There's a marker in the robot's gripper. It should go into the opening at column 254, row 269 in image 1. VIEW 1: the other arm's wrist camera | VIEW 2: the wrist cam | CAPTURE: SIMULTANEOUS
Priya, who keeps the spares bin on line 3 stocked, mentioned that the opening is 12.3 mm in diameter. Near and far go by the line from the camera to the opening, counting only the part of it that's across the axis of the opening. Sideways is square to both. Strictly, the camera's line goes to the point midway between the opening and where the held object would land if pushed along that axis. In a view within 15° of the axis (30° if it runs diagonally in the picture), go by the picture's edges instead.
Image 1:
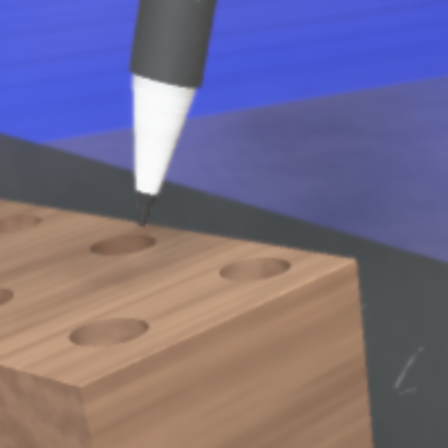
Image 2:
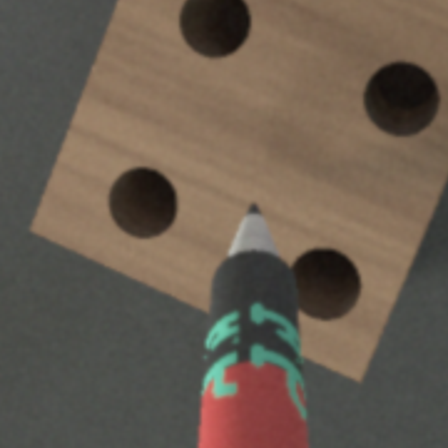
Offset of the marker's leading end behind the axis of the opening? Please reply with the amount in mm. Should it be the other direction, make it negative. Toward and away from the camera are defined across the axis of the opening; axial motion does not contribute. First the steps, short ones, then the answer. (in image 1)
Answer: Image 1: leading end at [141, 225], opening at [254, 269]
Image 2: leading end at [253, 205], opening at [324, 284]
Let g be the gap along the axis, d the offset away from image 1's camera, and s the offset to the right in image 1
s ≈ -17.7 mm
In image 1 it looks 8.9 mm out along the axis: 0.96 g + 0.3 d + 0.01 s = 8.9
In image 2 it looks -7.3 mm out along the axis: 0.29 g - 0.67 d + 0.69 s = -7.3
Solving: g = 10.3 mm, d = -2.9 mm
So: -2.9

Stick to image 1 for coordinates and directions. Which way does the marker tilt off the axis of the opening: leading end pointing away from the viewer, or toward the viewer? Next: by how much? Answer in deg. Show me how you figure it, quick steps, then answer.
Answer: If it were straight, the marker would be seen about 75° from end-on
It's seen about 77° from end-on
Its tail end leans 77 - 75 = 2° away from the viewer, so its leading end points toward the viewer
So: toward, 2°

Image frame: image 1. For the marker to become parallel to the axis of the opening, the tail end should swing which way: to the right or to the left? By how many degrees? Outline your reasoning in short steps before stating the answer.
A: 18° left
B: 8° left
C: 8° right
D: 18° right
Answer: Leading end at [141, 225]
30 mm back along its center line: [172, 35]
If it were straight, that would be at [108, 31]
The difference has a component of 62.4 px to the right
At about 6.57 px/mm, that's 62.4 / 6.57 = 9.5 mm
Its tail end leans asin(9.5 / 30) = 18° that way, so its leading end points to the left
So: A
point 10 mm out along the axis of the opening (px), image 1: [247, 210]
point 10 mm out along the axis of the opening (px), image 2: [318, 301]
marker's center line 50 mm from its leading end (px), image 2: [253, 417]
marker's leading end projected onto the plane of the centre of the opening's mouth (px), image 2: [264, 193]
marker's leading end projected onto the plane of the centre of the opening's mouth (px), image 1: [151, 286]
